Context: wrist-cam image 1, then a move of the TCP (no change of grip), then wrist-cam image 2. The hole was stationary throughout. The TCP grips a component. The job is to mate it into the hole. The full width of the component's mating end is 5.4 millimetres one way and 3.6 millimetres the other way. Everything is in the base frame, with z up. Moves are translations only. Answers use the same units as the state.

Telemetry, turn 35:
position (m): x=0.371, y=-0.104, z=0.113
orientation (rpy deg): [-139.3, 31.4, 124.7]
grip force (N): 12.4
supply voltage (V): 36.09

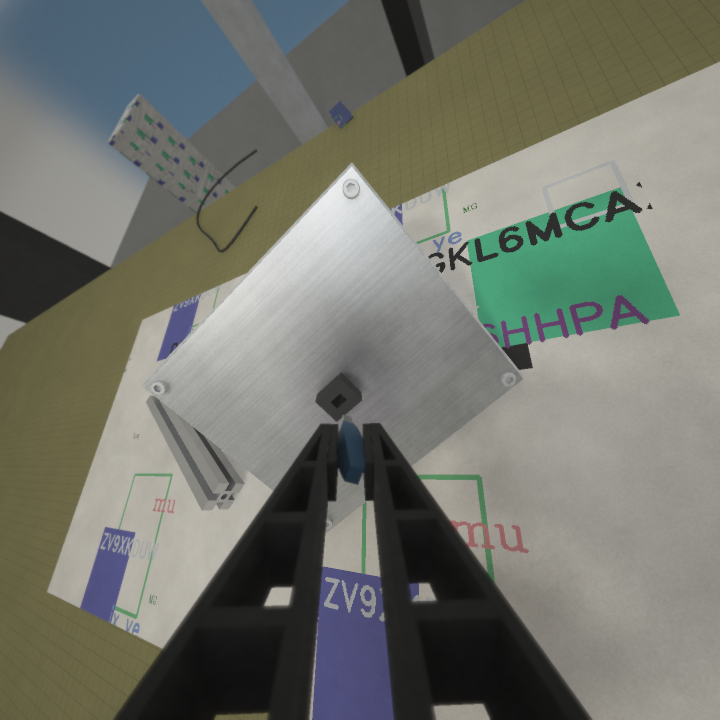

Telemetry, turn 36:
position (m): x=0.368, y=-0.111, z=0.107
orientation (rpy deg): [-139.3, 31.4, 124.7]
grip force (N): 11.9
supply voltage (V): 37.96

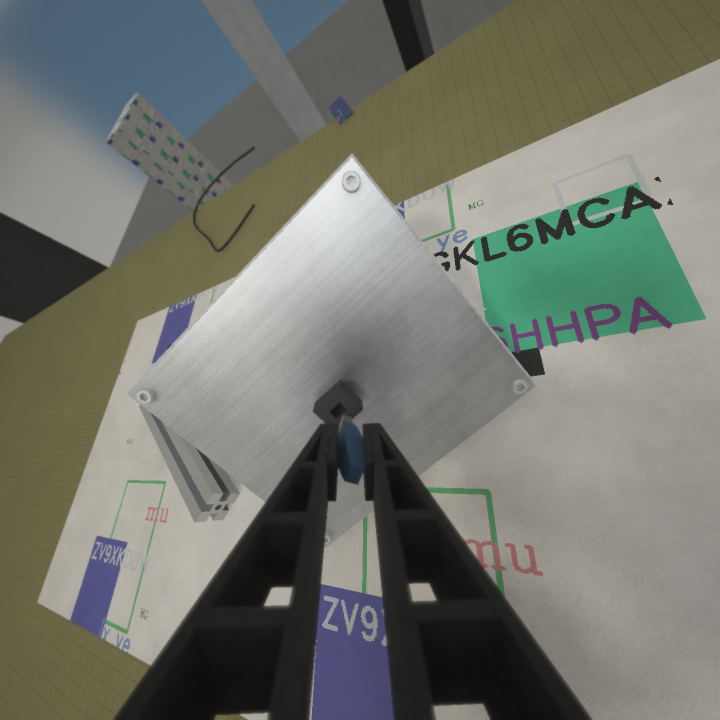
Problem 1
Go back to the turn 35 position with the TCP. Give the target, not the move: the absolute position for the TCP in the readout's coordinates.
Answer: x=0.371, y=-0.104, z=0.113

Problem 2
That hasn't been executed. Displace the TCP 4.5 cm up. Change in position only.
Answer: x=0.000, y=0.000, z=0.045
